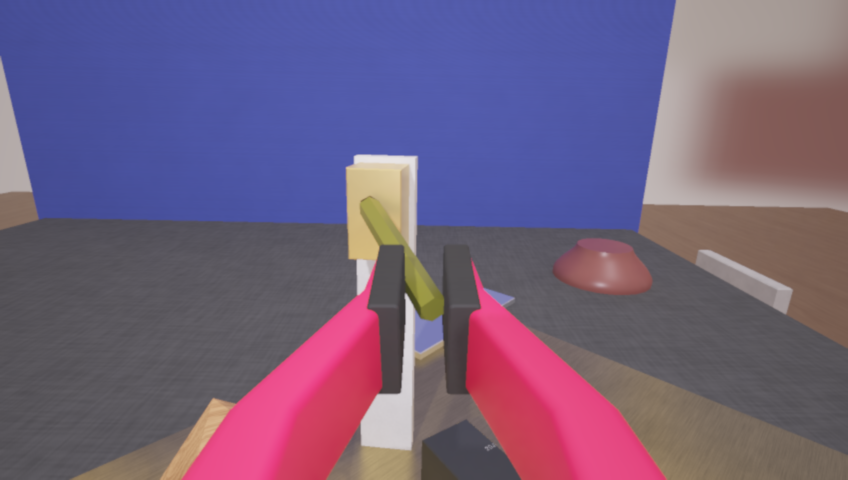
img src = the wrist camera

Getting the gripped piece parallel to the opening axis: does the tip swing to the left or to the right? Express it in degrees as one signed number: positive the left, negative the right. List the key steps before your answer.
Tip at (369, 206)
50 mm back along its center line: (416, 282)
If it were straight, that would be at (327, 242)
The difference has a component of 80.1 px to the right
At about 3.35 px/mm, that's 80.1 / 3.35 = 23.9 mm
Its back end leans asin(23.9 / 50) = 29° that way, so its tip points to the left
=> -29
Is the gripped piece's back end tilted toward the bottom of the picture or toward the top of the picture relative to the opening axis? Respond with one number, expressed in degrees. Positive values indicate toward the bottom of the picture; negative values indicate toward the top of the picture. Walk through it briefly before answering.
Tip at (369, 206)
50 mm back along its center line: (416, 282)
If it were straight, that would be at (327, 242)
The difference has a component of 46.3 px toward the bottom of the picture
At about 3.23 px/mm, that's 46.3 / 3.23 = 14.3 mm
Its back end leans asin(14.3 / 50) = 17° that way, so its tip points toward the top of the picture
=> 17
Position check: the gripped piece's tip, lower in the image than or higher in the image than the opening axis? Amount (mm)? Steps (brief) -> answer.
Tip at (369, 206), opening at (370, 206)
Gap along the axis ≈ 3.6 mm
Pushed straight in, it lands at (371, 205)
Its miss has a component of 1.6 px toward the top of the picture
Scale that way ≈ 2.45 px/mm
Offset = 1.6 / 2.45 = 0.7 mm
=> higher, 0.7 mm
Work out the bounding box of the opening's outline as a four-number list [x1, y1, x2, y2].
[360, 196, 380, 217]
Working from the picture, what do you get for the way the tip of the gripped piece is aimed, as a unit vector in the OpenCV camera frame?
[-0.38, -0.52, 0.76]
